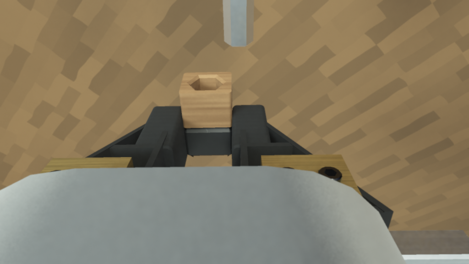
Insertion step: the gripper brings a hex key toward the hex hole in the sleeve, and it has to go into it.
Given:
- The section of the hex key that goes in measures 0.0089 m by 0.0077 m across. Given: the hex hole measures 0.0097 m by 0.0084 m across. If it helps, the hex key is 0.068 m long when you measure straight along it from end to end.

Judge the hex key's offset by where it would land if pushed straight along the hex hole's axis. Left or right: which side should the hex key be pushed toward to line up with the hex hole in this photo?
left

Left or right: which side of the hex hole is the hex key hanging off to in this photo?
right

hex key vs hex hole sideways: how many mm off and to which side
10.1 mm, right

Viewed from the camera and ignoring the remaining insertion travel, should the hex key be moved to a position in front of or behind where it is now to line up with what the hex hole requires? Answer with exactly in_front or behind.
in_front

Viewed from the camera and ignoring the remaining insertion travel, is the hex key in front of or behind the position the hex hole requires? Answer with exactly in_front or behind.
behind

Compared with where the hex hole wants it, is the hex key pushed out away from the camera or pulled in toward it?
Pushed out
